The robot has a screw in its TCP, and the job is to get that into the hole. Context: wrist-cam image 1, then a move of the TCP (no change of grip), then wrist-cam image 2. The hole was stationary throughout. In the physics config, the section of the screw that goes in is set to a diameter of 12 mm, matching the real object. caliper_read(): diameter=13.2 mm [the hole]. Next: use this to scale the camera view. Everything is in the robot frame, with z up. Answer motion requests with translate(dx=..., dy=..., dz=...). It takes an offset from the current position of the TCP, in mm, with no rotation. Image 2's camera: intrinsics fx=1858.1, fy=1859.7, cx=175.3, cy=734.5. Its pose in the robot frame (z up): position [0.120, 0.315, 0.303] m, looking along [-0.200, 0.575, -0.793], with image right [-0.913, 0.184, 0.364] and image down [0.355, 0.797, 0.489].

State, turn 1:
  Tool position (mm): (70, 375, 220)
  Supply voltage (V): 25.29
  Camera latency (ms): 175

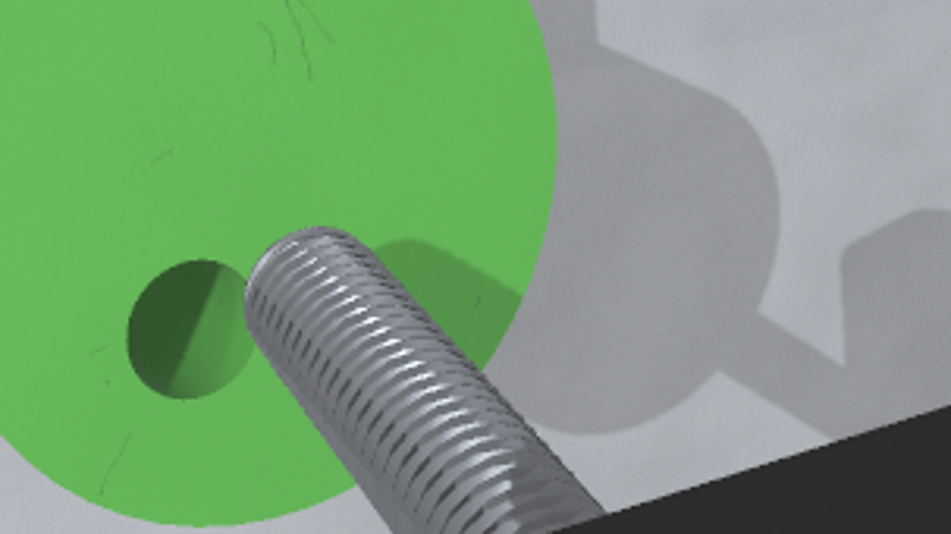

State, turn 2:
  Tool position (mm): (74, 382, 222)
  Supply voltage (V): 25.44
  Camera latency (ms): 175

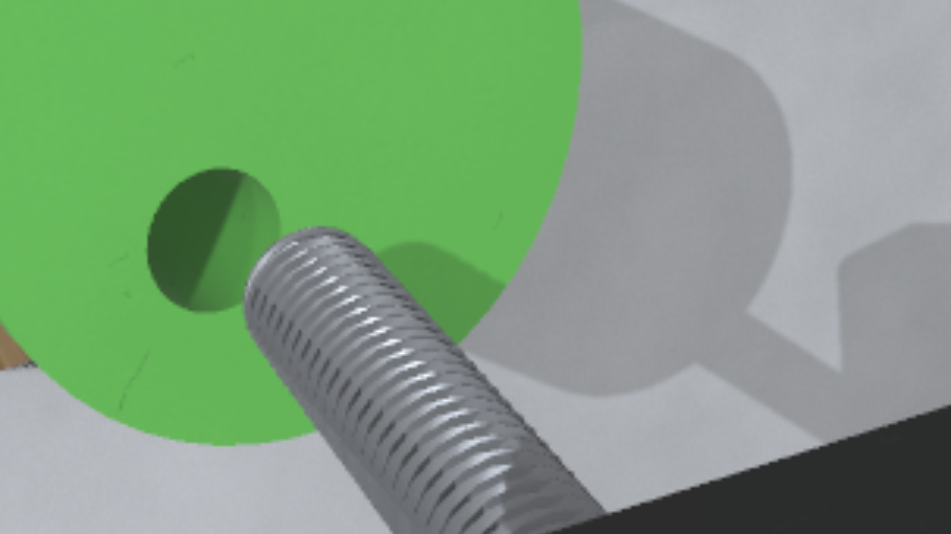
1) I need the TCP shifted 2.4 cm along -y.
translate(dx=0, dy=-24, dz=0)
